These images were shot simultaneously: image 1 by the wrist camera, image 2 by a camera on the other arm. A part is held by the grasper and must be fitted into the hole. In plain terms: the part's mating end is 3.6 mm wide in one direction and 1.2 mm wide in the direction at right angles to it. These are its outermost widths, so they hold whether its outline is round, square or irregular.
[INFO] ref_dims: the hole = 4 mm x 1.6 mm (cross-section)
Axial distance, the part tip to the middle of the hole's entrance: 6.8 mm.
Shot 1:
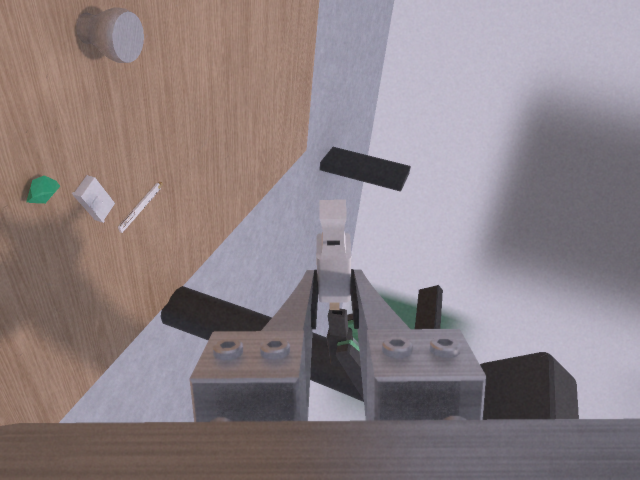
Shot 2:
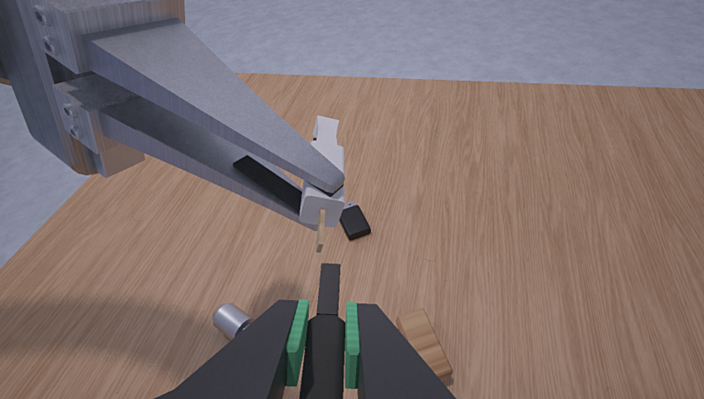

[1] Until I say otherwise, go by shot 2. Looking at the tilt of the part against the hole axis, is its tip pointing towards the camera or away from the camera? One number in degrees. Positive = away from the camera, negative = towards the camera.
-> 3.8

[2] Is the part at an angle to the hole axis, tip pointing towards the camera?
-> no
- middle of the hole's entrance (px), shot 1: (337, 312)
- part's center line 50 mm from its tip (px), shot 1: (333, 214)
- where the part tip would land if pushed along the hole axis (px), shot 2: (317, 270)

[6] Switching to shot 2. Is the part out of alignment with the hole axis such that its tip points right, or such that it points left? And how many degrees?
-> right, 2.4°

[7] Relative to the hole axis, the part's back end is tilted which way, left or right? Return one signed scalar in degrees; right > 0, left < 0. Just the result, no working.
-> -2.4
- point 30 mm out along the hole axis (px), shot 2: (336, 189)
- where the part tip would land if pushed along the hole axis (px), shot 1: (335, 319)
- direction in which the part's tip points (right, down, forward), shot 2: [0.02, 0.70, -0.71]
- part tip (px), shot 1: (334, 308)
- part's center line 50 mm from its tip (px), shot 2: (325, 130)
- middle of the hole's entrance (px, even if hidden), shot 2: (330, 271)
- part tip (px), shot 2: (319, 248)
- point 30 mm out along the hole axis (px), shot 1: (331, 260)

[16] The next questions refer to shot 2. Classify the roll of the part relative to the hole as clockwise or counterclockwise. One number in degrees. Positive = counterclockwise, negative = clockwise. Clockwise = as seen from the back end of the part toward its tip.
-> 12.1
